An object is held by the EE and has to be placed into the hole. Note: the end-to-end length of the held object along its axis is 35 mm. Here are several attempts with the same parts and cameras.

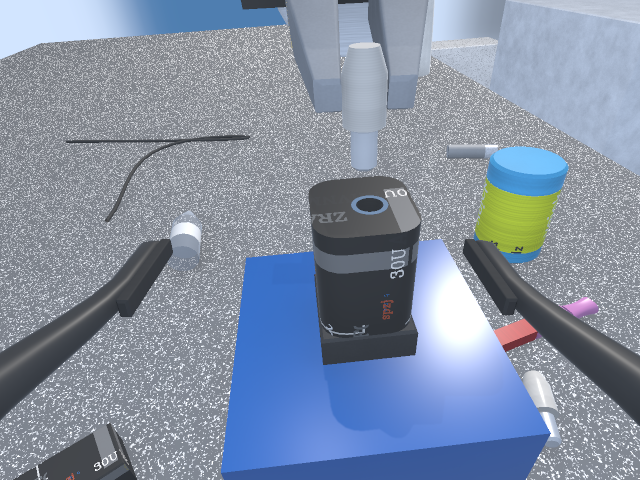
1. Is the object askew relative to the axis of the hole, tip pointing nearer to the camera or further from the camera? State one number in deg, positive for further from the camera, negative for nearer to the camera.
0
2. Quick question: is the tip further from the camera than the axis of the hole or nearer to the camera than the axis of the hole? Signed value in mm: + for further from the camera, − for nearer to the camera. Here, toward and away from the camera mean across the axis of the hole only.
5
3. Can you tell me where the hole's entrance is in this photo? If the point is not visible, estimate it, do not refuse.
(369, 204)
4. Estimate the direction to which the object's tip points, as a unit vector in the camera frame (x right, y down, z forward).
[0.05, 0.80, 0.60]
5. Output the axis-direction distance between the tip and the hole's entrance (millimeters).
11 mm

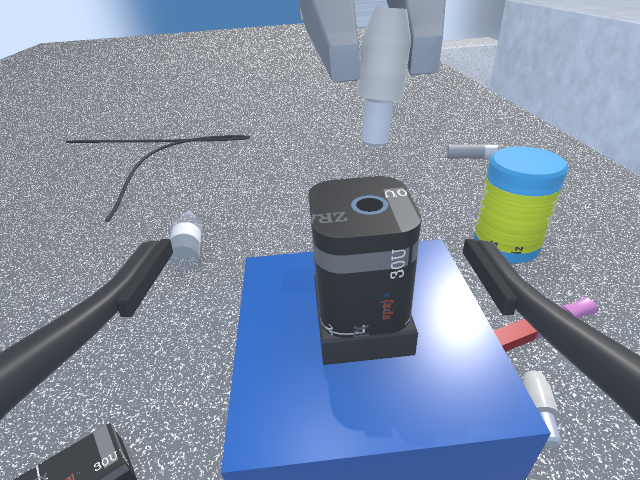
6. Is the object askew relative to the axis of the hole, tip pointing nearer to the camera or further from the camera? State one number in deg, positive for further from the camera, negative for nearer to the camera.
-6
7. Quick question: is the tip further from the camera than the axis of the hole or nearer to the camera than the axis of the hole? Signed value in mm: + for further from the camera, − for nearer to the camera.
3
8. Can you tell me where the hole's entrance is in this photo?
(369, 204)
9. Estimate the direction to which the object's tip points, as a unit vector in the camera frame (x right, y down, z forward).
[-0.06, 0.85, 0.52]
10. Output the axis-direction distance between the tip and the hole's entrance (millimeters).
19 mm

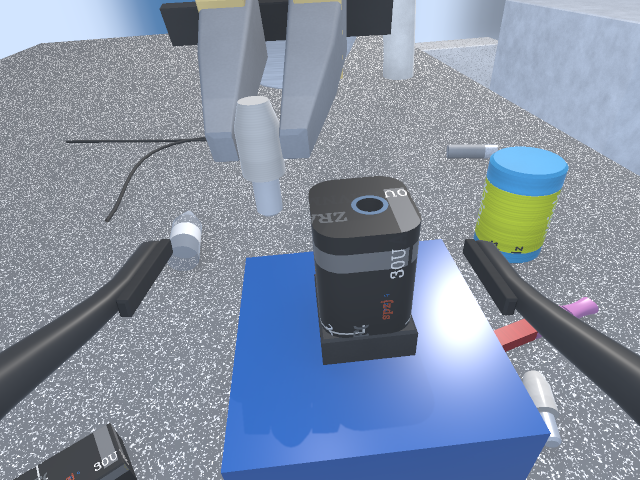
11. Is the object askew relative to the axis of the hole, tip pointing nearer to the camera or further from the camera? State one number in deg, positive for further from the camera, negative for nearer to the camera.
0
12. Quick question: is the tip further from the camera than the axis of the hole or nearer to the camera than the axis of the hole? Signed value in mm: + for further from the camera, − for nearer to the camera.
0
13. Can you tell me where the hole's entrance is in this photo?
(369, 204)
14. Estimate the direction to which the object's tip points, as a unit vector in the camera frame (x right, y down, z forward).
[0.05, 0.80, 0.59]
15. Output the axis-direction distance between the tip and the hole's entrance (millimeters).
0 mm

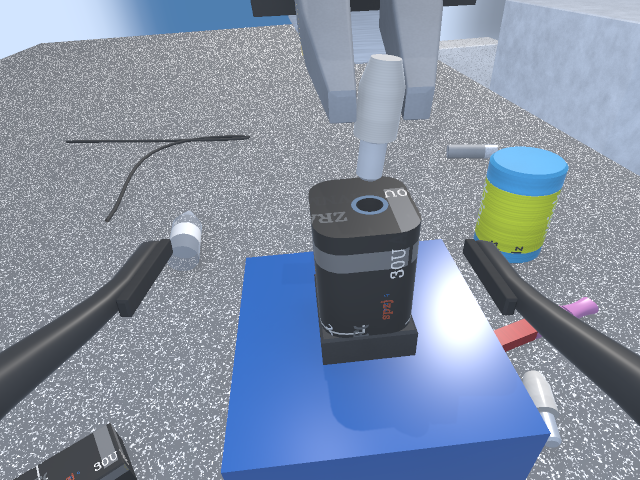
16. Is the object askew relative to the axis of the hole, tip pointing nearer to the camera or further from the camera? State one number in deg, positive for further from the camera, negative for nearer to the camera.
-1
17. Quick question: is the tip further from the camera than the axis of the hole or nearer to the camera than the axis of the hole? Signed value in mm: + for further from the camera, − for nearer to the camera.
3
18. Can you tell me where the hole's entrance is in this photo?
(369, 204)
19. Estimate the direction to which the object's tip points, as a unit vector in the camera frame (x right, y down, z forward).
[-0.08, 0.80, 0.59]
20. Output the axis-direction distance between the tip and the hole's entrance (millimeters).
8 mm

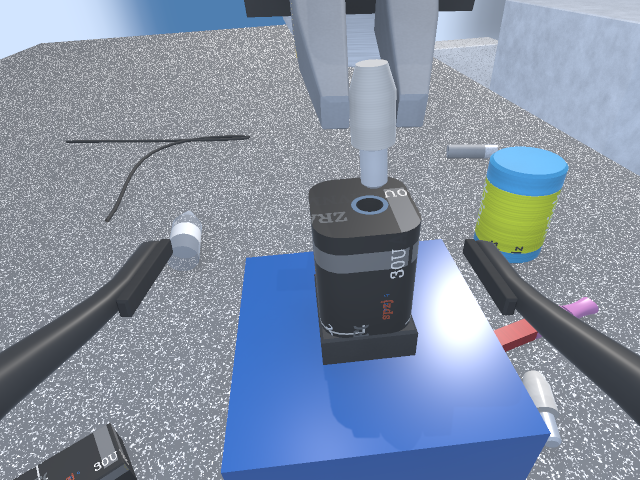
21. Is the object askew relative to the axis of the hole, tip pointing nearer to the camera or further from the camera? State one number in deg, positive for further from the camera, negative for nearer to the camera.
0
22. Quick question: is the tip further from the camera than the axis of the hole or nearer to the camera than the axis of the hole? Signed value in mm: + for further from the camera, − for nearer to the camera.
0
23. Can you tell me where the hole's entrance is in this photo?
(369, 204)
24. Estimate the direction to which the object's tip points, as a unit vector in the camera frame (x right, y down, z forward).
[0.09, 0.80, 0.60]
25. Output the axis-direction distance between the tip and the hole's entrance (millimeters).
8 mm

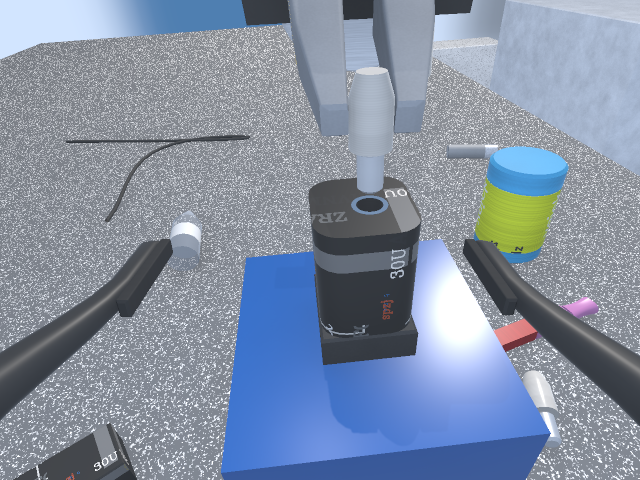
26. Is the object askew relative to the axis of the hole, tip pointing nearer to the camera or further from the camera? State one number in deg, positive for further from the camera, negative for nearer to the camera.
0
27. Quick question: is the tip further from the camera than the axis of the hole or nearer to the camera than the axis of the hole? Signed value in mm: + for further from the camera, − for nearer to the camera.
0
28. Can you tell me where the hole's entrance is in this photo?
(369, 204)
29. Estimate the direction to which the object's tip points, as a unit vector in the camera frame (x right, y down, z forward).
[0.05, 0.80, 0.59]
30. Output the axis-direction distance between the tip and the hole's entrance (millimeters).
6 mm
